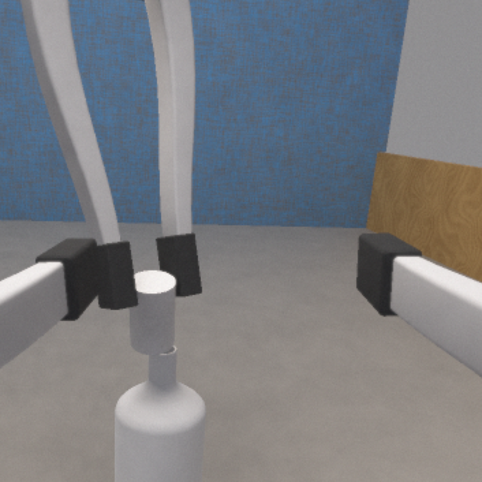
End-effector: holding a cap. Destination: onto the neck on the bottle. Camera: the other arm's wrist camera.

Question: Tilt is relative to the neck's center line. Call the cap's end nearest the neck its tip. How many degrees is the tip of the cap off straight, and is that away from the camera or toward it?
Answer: 11°, away from the camera
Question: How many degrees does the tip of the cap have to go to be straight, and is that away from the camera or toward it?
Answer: 11°, toward the camera
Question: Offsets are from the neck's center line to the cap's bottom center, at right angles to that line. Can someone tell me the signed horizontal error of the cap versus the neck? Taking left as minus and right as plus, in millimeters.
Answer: -4 mm
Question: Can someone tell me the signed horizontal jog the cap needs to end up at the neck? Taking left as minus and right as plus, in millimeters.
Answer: +4 mm
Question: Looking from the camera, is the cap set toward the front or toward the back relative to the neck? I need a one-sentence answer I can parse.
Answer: It is set toward the front.
